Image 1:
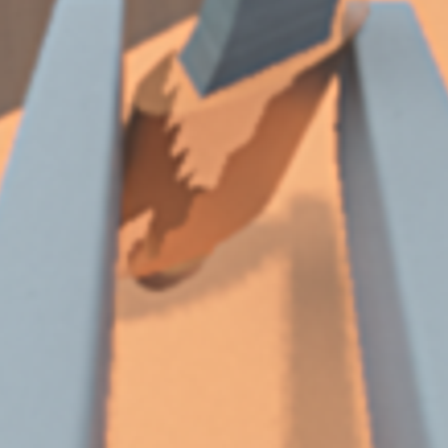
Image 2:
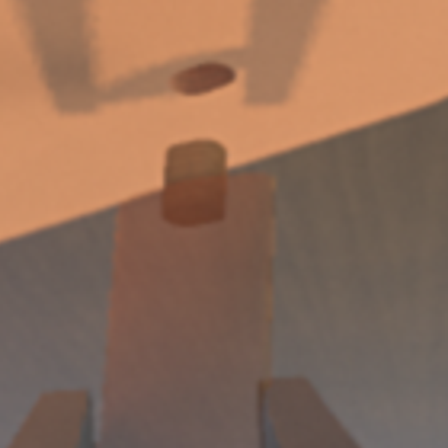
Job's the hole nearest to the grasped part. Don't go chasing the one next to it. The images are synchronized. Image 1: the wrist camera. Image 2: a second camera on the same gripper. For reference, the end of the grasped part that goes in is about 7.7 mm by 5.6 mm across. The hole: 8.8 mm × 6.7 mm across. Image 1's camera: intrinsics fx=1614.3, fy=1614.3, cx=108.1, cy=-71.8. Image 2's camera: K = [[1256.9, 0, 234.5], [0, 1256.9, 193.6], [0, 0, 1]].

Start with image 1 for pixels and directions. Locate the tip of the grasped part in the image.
(179, 243)
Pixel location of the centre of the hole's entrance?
(166, 256)
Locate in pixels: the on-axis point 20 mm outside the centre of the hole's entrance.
(167, 195)
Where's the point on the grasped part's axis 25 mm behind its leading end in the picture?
(210, 160)
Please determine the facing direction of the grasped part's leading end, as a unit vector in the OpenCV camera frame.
[-0.08, 0.47, 0.88]
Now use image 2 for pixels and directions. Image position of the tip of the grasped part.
(196, 151)
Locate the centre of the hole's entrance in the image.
(202, 79)
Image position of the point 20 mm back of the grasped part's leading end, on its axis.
(188, 305)
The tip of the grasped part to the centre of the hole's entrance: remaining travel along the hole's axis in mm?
11.3 mm
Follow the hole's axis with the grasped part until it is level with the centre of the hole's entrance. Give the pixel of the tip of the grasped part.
(191, 71)
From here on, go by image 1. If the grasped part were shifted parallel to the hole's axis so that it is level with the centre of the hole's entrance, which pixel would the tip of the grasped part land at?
(177, 275)
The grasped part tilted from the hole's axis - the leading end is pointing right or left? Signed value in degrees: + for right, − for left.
-6
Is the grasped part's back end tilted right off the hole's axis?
Yes
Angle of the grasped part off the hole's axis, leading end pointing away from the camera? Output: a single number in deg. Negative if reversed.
0
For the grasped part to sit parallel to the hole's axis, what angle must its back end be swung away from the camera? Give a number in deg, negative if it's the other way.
0
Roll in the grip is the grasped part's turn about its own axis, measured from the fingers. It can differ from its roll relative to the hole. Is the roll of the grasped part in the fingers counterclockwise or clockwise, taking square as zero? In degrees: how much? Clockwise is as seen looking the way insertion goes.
29 deg counterclockwise
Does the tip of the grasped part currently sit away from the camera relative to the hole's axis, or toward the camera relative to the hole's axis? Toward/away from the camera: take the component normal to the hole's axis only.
Toward
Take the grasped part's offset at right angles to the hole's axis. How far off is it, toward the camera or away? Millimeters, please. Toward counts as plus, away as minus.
+2.1 mm
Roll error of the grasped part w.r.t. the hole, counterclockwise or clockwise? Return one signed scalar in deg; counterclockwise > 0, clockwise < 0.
-2
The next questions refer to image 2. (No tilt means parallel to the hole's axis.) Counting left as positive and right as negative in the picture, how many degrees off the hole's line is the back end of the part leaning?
6°
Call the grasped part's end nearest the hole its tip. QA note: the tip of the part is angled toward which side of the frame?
Right
